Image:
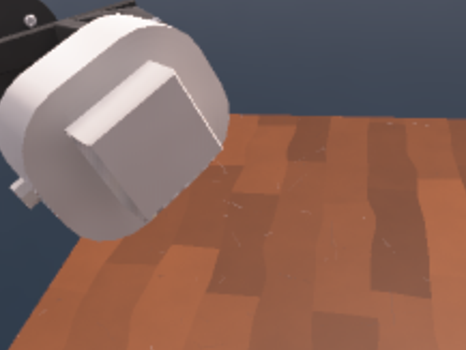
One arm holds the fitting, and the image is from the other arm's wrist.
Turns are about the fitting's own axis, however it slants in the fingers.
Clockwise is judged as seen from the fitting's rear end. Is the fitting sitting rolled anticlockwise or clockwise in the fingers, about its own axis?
clockwise
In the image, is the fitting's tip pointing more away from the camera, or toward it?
toward
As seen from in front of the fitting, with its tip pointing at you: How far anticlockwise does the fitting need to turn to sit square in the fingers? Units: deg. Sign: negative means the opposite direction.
-20
